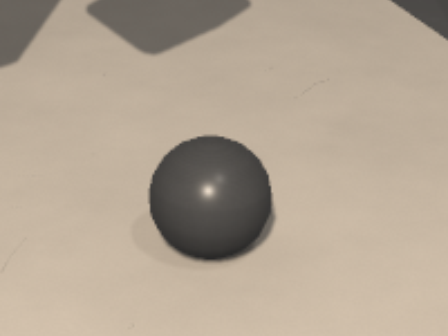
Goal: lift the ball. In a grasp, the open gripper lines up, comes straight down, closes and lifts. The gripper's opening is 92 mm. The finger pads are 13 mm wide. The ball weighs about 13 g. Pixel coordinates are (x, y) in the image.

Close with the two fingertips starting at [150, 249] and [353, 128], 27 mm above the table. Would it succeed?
No.
